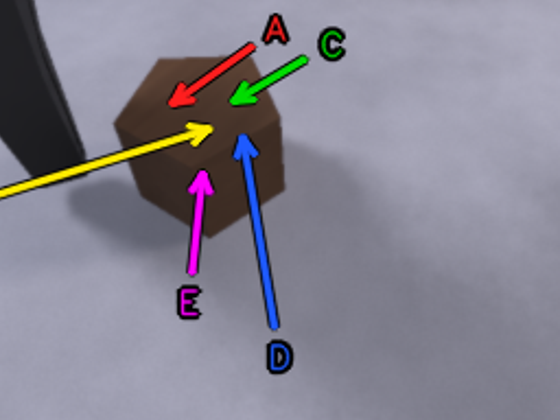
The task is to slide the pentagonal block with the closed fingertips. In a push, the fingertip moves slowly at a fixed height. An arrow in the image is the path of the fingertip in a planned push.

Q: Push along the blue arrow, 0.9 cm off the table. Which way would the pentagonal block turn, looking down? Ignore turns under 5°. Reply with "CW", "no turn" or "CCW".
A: CCW
